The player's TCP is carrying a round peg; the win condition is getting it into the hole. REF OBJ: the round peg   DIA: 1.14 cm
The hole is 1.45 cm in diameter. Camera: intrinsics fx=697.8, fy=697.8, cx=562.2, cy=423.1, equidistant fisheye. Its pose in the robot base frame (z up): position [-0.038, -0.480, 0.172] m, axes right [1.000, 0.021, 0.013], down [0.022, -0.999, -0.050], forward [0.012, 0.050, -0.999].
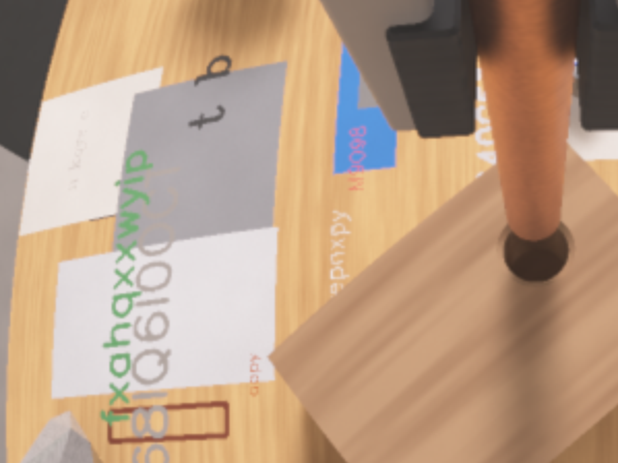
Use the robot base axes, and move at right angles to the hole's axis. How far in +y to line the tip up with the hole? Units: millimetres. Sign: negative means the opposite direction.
-5

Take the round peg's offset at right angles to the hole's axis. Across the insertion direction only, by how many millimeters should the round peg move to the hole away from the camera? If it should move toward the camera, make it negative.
-5 mm

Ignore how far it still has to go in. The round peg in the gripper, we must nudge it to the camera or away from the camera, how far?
To the camera, 5 mm.

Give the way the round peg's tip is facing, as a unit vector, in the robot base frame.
[-0.02, 0.05, -1.00]

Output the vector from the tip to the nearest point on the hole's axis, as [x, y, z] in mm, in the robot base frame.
[0.4, -5.4, 0.0]

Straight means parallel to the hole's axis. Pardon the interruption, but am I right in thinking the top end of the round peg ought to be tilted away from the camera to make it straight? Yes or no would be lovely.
Yes

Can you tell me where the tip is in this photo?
[533, 214]

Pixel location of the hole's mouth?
[535, 249]

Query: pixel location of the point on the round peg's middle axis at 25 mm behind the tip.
[531, 173]

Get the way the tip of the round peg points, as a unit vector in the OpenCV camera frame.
[-0.03, 0.00, 1.00]

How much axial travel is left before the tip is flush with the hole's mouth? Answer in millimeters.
7 mm

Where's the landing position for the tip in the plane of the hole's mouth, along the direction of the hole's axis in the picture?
[534, 225]

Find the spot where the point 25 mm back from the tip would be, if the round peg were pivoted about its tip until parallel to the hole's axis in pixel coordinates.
[529, 166]
